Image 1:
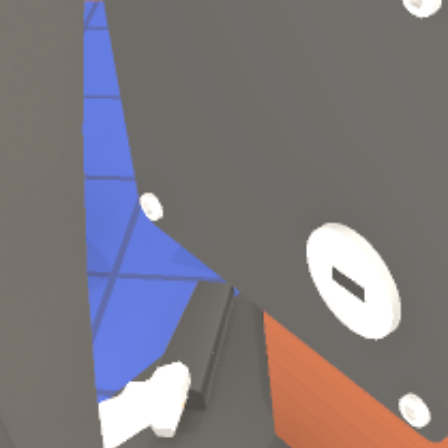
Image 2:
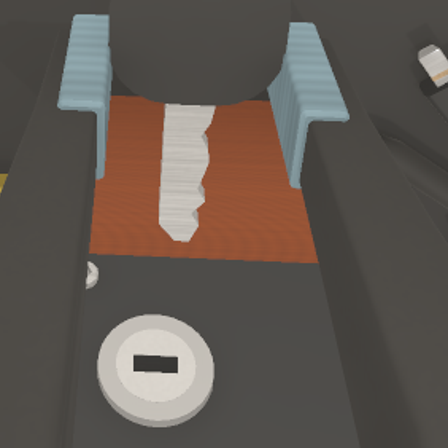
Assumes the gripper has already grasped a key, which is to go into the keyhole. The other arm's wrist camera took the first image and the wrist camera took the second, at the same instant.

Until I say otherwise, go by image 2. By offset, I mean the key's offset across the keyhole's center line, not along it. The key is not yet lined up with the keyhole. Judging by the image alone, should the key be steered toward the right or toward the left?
Toward the left

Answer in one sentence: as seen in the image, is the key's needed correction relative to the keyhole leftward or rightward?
Its needed correction is leftward.

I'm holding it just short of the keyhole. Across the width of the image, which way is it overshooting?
To the right.
